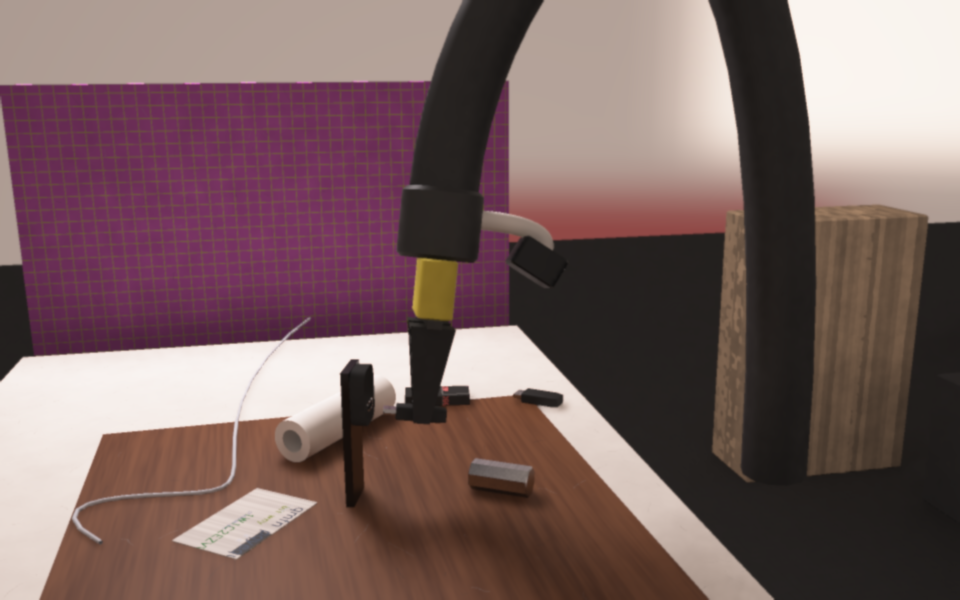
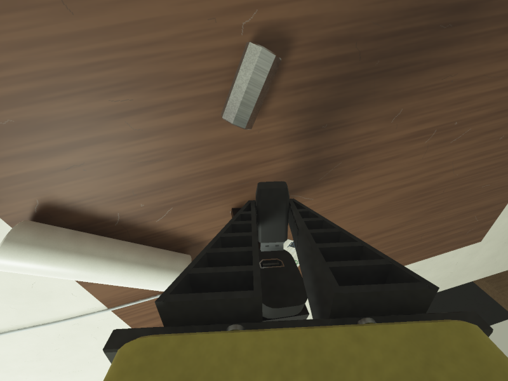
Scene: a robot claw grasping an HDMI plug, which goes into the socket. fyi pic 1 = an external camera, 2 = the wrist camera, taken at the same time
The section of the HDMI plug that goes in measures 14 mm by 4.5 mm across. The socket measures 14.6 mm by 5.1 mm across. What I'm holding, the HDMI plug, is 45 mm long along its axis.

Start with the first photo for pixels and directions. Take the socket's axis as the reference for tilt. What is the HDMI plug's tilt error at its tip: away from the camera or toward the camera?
The tip is off by 13° toward the camera.

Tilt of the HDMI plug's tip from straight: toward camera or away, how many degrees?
Toward, 13°

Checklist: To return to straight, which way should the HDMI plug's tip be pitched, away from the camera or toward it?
The tip should be pitched 13° away from the camera.

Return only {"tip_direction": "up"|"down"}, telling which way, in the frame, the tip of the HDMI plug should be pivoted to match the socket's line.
{"tip_direction": "down"}

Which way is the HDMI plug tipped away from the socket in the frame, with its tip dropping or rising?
rising

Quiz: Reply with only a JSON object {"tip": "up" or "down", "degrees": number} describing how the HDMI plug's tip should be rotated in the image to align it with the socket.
{"tip": "down", "degrees": 3}

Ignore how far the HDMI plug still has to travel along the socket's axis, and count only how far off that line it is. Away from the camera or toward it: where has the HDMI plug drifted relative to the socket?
Away from it

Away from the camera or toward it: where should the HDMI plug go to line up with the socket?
Toward it

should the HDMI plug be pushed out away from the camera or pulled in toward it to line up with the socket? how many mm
pulled in toward the camera, 2.0 mm

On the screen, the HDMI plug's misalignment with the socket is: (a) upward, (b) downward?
(b) downward
